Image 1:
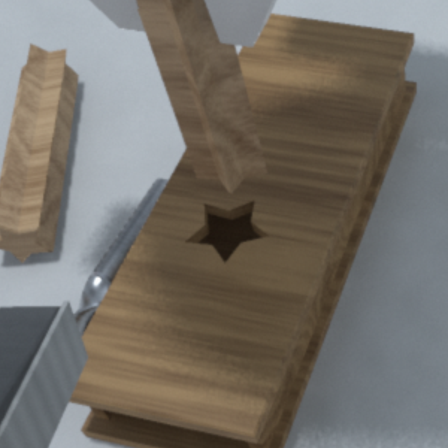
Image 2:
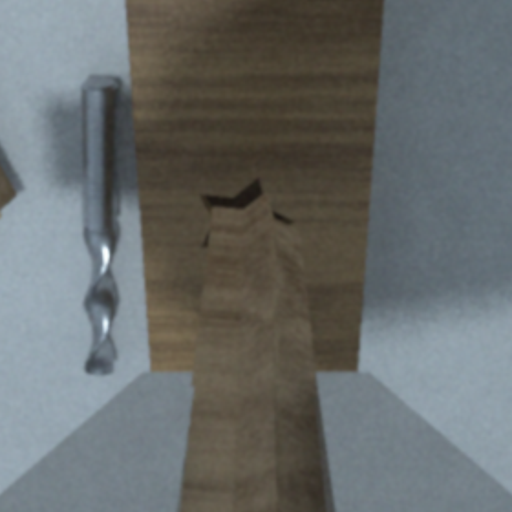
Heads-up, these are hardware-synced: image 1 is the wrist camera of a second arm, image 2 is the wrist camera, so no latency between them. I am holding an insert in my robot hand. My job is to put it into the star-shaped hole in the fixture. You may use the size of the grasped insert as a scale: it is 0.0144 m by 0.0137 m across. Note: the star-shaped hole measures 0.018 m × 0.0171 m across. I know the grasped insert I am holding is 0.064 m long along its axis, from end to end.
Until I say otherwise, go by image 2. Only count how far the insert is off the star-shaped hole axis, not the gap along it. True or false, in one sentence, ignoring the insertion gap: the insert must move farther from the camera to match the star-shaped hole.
True, it must move farther from the camera.
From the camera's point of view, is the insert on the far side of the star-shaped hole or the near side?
The near side
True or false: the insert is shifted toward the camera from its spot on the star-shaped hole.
True
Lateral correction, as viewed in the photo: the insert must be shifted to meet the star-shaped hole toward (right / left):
Left
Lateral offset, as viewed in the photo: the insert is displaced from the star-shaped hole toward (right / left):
Right
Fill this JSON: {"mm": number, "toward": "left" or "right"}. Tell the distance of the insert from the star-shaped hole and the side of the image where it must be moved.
{"mm": 1.7, "toward": "left"}
